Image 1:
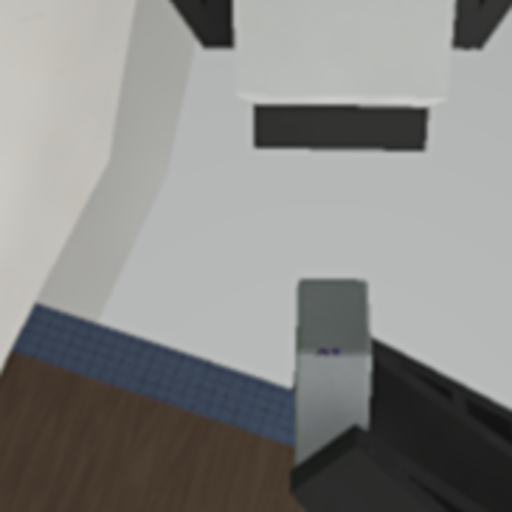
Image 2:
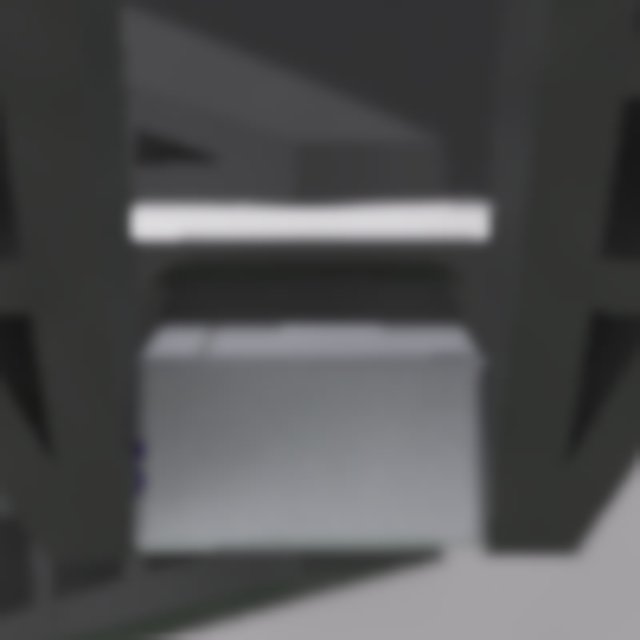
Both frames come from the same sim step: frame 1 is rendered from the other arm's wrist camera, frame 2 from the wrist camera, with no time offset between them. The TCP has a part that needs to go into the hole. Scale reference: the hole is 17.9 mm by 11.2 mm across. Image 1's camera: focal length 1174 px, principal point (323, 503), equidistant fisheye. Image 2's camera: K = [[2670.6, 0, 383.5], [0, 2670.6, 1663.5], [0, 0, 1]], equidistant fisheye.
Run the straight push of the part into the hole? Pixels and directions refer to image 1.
Yes. It's lined up and straight, so push it straight in.

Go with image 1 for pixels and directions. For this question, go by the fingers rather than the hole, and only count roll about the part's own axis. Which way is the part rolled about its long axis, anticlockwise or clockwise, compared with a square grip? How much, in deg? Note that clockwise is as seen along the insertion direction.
0°

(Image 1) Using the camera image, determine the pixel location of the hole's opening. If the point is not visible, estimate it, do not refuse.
(338, 101)

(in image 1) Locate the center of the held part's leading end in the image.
(333, 312)

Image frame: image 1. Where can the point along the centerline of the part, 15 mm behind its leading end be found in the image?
(330, 407)

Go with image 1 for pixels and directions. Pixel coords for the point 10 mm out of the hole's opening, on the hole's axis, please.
(336, 182)

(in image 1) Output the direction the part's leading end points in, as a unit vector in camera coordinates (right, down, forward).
[0.02, -0.71, -0.71]

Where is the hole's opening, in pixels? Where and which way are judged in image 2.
(310, 369)

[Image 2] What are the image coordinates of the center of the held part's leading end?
(310, 410)

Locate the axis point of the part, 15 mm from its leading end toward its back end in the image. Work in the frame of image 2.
(310, 440)

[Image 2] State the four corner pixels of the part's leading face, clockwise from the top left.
(167, 338), (454, 337), (452, 484), (168, 485)

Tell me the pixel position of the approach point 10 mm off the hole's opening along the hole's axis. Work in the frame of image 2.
(310, 382)

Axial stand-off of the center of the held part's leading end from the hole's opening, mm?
28.0 mm

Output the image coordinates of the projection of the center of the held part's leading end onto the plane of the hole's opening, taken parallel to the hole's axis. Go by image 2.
(310, 369)

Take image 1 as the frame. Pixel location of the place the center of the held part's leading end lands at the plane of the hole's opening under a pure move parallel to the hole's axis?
(338, 101)
